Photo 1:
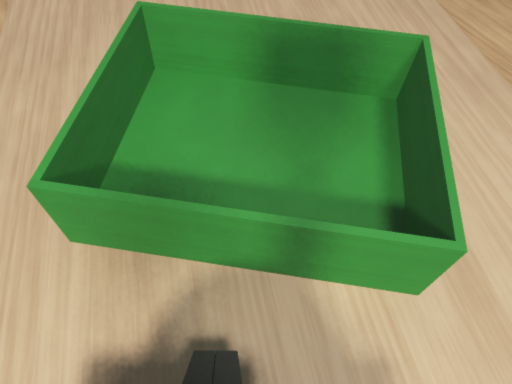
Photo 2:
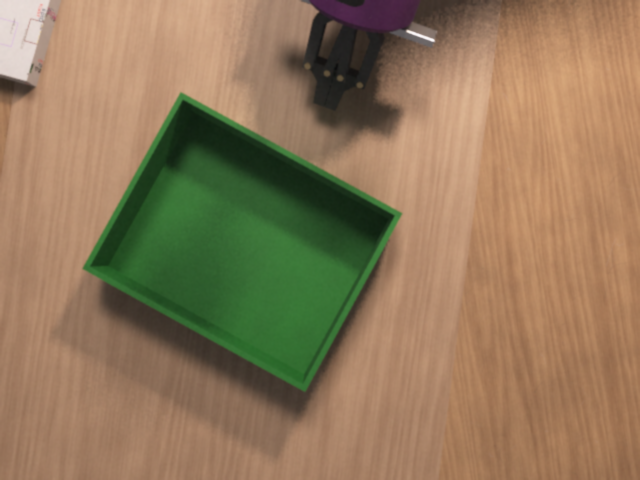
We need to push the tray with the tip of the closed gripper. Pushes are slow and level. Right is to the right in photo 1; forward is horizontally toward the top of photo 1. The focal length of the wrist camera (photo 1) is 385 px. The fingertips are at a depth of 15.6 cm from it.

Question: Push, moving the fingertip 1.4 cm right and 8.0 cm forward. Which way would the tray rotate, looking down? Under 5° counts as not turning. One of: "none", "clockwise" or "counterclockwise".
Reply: none

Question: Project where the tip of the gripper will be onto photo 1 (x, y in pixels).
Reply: (251, 198)

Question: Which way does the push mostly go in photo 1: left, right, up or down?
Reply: up
